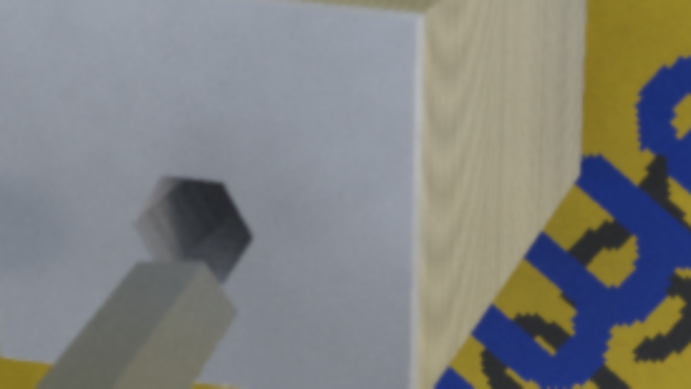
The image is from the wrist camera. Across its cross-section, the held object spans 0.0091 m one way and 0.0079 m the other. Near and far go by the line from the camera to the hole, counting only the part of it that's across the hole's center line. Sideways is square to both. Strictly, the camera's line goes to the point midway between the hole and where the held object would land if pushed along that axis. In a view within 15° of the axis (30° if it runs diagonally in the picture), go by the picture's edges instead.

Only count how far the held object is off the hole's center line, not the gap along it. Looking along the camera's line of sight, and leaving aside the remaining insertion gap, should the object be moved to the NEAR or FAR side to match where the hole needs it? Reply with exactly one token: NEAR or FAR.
FAR

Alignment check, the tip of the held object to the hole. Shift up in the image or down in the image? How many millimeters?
3 mm up

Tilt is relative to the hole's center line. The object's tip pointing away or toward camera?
away

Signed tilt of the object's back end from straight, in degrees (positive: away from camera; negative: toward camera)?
-8°

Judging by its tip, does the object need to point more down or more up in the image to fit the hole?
down

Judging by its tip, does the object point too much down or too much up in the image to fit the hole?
up

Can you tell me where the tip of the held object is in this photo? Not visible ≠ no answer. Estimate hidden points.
(175, 308)

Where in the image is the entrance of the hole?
(192, 230)

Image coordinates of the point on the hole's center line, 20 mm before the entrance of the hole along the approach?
(14, 386)

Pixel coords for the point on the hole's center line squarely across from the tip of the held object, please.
(128, 286)

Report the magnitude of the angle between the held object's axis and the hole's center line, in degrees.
11
